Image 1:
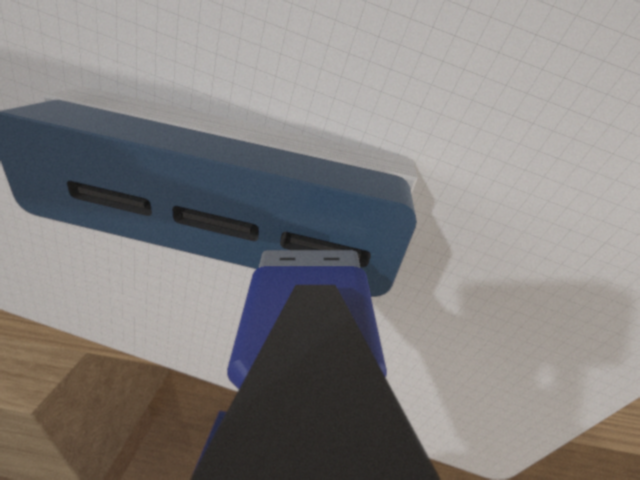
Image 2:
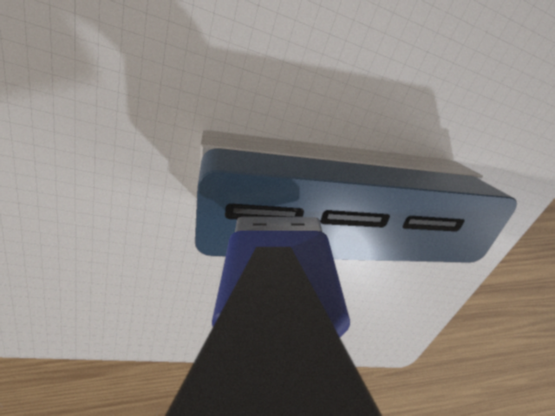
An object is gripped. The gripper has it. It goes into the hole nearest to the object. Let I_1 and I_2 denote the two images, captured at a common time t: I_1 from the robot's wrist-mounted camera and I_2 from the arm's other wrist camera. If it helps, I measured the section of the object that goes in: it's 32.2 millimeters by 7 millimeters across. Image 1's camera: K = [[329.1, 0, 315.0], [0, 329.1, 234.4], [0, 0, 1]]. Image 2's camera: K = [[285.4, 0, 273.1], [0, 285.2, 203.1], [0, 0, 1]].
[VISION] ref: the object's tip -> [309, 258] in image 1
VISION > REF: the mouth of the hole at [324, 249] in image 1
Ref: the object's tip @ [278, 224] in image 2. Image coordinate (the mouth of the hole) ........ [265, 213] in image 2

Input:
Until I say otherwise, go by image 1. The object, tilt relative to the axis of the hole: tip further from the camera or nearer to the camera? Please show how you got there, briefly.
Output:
If it were straight, the object would be seen about 37° from end-on
It's seen about 35° from end-on
Its rear end leans 37 - 35 = 2° nearer to the camera, so its tip points further from the camera
Final answer: further
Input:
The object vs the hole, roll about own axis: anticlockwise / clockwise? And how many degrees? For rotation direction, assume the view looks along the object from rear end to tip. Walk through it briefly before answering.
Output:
Across its tip, its midline runs from [262, 258] to [357, 258]
Matched to the hole, that would run from [262, 252] to [355, 265]
So it's rolled about 10° anticlockwise
Final answer: 10 degrees anticlockwise
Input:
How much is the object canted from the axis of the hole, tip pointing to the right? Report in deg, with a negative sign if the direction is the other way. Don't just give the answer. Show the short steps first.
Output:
Tip at [309, 258]
10 mm back along its center line: [309, 277]
If it were straight, that would be at [304, 277]
The difference has a component of 4.9 px to the right
At about 3.18 px/mm, that's 4.9 / 3.18 = 1.5 mm
Its rear end leans asin(1.5 / 10) = 9° that way, so its tip points to the left
Final answer: -9
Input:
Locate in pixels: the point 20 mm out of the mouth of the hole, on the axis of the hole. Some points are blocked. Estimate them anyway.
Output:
[315, 285]
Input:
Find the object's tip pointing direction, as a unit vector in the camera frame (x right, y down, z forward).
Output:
[0.00, -0.51, 0.86]
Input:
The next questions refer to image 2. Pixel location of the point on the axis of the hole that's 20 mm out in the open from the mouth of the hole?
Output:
[273, 243]
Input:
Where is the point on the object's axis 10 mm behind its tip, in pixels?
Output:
[278, 240]
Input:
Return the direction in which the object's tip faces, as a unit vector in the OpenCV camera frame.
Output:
[0.00, -0.51, 0.86]
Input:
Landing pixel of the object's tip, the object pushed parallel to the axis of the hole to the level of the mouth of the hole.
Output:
[275, 214]
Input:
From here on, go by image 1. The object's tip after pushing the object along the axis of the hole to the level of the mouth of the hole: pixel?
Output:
[313, 246]
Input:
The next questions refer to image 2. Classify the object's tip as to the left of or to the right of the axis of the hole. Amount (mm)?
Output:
3.8 mm right
